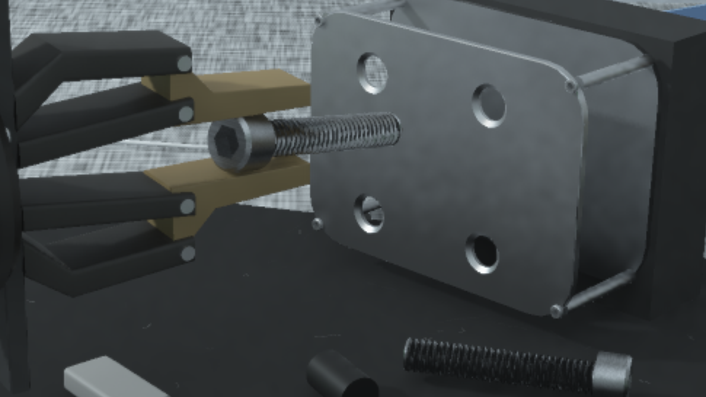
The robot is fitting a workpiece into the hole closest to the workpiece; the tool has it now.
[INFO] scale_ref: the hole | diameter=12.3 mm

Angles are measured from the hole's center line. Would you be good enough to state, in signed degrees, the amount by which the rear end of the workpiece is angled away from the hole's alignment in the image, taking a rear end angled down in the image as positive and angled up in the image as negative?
-8°
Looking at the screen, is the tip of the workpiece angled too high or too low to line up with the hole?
Too low
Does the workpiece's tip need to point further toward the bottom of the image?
No
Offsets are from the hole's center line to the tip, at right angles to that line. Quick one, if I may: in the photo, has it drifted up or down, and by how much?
Up, 2.7 mm
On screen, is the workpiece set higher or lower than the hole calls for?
higher
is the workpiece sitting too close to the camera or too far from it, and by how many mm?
too far from the camera, 5.2 mm
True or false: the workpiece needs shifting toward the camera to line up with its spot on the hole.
True
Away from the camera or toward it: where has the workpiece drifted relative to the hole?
Away from it
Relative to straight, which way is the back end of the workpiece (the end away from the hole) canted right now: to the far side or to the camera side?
Camera side
